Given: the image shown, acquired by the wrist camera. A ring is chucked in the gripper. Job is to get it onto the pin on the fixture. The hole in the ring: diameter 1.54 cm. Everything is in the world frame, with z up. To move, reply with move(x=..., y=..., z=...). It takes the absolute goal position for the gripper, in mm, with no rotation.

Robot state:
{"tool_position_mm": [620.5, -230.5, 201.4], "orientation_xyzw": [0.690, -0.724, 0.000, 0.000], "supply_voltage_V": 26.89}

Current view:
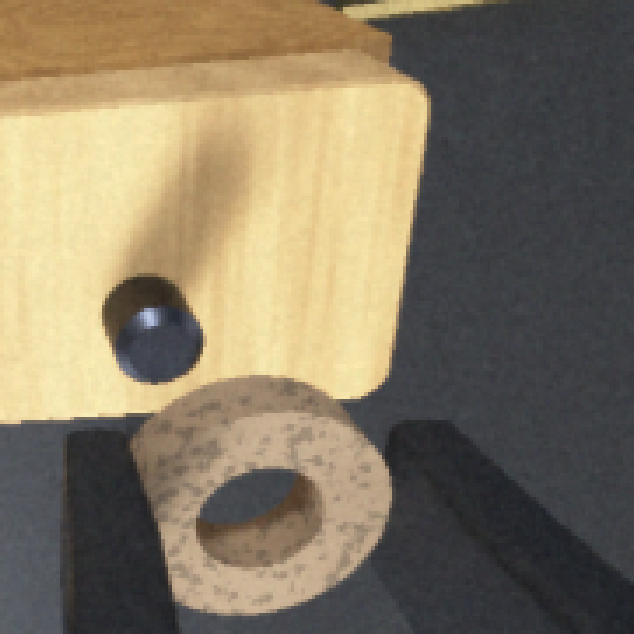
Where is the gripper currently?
[620.5, -230.5, 201.4]
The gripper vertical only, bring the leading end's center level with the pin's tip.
move(x=620.5, y=-230.5, z=163.2)
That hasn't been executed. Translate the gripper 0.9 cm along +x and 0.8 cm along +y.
move(x=629.5, y=-222.5, z=201.4)
